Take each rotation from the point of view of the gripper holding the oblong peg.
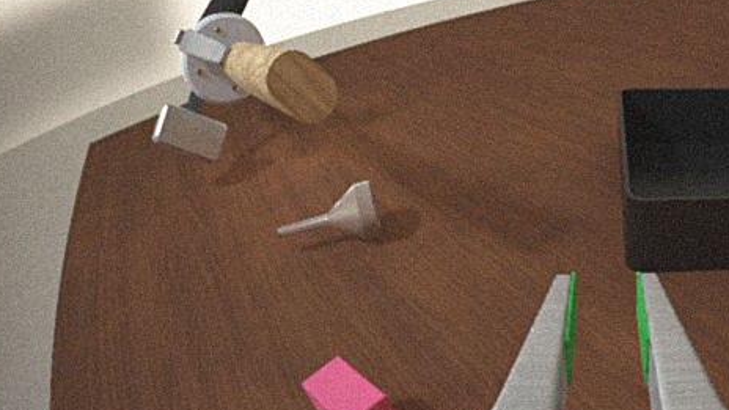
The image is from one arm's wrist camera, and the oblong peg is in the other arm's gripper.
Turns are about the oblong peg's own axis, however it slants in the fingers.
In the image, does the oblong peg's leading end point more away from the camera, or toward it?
toward

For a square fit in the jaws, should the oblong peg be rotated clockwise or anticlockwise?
clockwise
